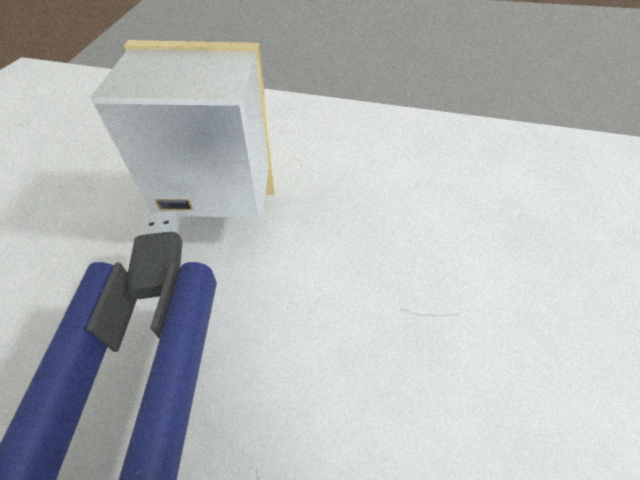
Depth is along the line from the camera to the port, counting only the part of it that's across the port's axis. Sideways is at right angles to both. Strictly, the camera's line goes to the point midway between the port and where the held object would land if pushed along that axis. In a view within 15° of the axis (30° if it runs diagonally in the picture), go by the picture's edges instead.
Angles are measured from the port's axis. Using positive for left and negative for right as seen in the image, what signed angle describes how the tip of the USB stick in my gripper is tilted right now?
8°
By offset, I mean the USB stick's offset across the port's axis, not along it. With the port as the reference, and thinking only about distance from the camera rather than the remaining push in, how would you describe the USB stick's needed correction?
Further from the camera
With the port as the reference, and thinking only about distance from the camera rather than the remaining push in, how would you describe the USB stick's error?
Closer to the camera than the target
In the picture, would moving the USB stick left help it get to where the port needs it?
No
